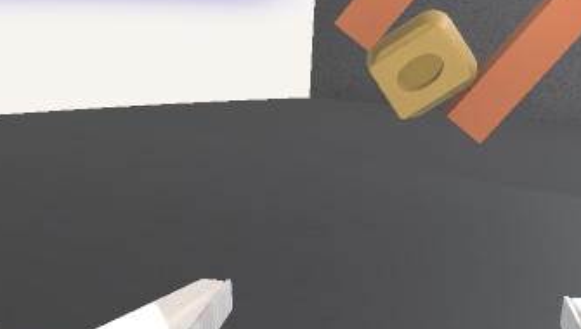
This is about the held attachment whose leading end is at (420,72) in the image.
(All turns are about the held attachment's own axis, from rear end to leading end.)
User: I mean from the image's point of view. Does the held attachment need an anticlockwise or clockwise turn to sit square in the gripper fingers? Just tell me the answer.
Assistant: anticlockwise
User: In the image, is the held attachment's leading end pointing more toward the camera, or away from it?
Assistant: toward
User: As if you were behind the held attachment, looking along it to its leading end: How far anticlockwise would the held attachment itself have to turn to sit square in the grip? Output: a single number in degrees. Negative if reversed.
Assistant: -17
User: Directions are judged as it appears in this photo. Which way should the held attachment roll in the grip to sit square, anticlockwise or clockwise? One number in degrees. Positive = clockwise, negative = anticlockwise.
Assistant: -17
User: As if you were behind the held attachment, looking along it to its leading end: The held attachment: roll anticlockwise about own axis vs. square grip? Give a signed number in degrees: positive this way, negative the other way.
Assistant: 17
